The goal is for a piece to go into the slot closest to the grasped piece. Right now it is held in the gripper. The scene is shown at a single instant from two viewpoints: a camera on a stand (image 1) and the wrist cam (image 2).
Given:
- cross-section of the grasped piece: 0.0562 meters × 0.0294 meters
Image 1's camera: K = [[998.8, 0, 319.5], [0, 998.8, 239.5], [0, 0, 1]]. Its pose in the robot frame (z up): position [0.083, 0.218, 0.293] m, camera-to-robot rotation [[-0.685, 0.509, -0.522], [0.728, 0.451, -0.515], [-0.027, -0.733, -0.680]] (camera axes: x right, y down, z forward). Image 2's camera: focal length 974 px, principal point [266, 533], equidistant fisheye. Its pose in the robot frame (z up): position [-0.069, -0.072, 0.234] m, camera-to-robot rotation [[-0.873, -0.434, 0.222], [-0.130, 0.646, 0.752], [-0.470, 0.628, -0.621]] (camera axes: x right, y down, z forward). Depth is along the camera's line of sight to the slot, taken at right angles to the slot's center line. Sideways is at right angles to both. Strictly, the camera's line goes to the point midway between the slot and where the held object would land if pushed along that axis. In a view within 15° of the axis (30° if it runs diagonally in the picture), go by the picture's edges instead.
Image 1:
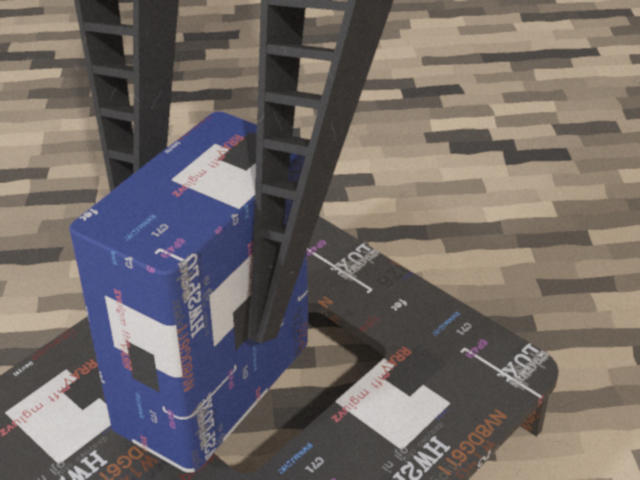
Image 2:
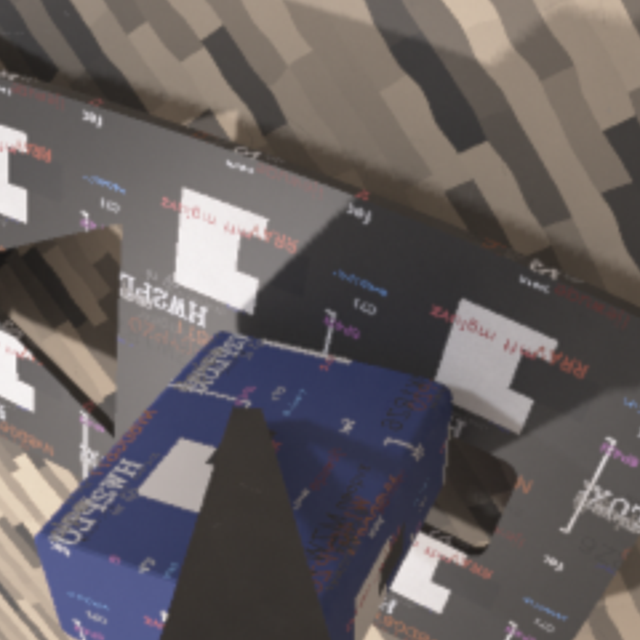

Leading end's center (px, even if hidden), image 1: [213, 382]
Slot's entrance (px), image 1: [282, 381]
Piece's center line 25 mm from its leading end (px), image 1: [207, 320]
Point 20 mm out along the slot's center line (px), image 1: [278, 334]
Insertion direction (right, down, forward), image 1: [0.03, 0.73, 0.68]
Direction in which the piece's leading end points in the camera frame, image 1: [-0.01, 0.75, 0.66]
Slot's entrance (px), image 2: [385, 463]
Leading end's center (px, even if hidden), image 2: [329, 407]
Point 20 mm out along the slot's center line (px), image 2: [350, 516]
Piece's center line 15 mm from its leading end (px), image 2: [301, 447]
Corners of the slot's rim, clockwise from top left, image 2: [284, 359], [523, 469], [480, 562], [265, 458]
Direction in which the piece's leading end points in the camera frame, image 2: [0.43, -0.65, 0.63]
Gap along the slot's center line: 4 mm
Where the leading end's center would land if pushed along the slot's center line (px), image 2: [336, 398]
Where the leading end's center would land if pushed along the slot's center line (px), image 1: [214, 391]
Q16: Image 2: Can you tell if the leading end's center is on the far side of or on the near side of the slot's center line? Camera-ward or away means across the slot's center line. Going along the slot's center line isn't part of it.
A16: Near side
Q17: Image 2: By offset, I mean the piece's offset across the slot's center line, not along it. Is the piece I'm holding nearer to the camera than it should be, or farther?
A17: It's nearer than it should be.
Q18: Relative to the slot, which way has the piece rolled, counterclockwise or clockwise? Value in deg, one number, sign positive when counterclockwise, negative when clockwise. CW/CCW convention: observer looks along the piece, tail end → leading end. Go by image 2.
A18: +11
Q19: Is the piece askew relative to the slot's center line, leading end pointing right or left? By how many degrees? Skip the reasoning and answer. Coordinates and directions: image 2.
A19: Left, 2°
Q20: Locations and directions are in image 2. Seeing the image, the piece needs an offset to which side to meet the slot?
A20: The right
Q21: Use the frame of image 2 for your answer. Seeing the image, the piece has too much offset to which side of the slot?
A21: The left
